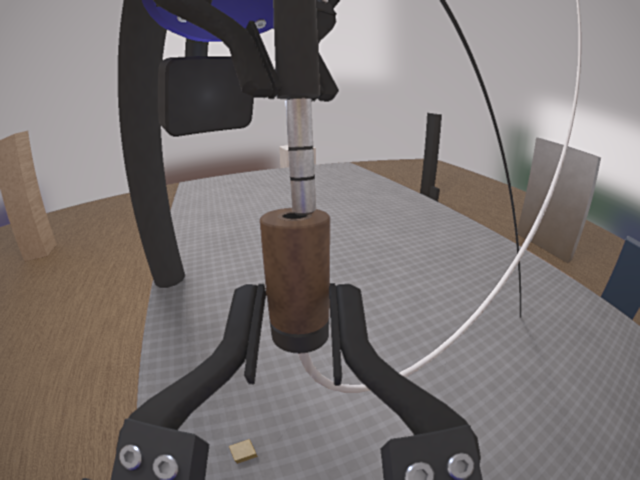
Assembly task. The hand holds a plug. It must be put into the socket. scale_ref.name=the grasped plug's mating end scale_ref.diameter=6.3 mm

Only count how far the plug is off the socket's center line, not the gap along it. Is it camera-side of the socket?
No.
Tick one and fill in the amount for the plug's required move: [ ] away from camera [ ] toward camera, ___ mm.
Toward camera, 1.5 mm
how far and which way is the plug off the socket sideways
2.5 mm right
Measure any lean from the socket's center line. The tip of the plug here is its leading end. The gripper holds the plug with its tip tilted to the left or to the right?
The tip is tilted to the right.
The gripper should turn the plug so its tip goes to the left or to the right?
So the tip goes to the left.
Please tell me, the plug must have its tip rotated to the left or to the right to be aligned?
To the left.
